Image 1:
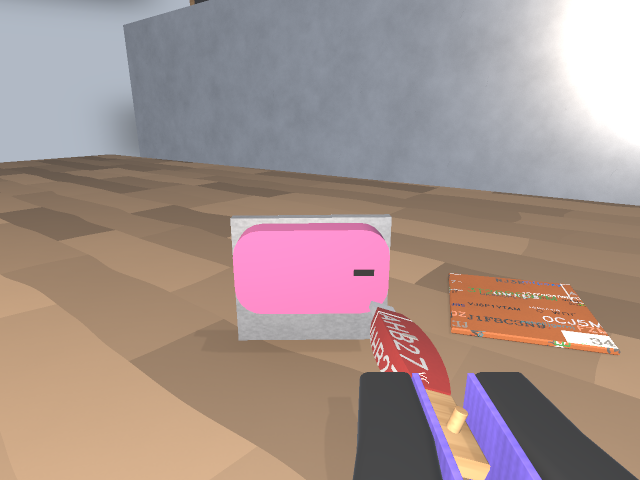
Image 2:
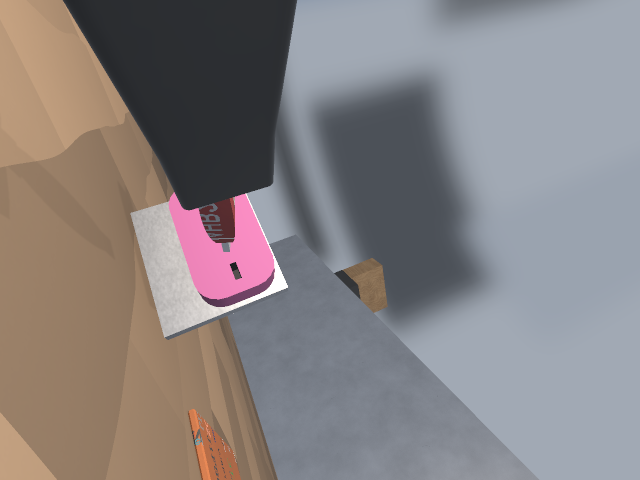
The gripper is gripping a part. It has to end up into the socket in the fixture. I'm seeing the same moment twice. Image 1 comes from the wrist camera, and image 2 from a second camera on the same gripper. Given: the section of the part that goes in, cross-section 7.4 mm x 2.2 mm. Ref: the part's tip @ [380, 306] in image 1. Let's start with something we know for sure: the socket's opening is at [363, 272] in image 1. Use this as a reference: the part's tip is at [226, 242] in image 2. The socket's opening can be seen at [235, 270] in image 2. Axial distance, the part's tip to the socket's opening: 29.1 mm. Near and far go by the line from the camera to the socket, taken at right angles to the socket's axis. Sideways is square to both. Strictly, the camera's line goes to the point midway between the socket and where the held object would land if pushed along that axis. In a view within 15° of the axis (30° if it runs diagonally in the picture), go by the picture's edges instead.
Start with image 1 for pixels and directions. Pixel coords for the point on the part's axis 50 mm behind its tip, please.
[435, 411]
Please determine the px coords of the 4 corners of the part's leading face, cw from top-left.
[371, 300], [392, 306], [390, 313], [368, 306]
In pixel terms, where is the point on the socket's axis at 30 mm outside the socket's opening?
[376, 307]
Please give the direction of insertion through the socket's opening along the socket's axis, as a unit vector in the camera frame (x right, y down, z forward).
[0.00, -0.30, 0.95]
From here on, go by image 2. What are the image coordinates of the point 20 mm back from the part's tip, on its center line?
[221, 213]
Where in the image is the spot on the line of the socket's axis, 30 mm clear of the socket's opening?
[225, 237]
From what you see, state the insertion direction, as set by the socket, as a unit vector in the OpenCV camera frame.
[-0.10, 0.46, 0.88]
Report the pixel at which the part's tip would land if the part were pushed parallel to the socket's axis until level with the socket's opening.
[236, 274]
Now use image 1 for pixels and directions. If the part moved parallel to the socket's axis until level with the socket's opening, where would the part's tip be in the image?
[368, 273]
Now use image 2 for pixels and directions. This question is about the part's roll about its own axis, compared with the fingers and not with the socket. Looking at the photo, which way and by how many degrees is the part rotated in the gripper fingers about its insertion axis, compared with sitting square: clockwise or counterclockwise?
clockwise, 18°
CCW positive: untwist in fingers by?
+18°
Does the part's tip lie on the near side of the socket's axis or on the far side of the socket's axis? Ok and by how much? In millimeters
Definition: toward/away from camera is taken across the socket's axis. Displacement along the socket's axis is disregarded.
near side, 1.6 mm
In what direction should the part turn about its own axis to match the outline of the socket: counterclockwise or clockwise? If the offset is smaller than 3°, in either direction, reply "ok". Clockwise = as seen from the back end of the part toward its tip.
counterclockwise
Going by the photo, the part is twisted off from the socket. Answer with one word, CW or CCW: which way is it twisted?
CW
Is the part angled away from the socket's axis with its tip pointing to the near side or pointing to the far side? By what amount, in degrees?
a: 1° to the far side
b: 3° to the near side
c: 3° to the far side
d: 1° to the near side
c
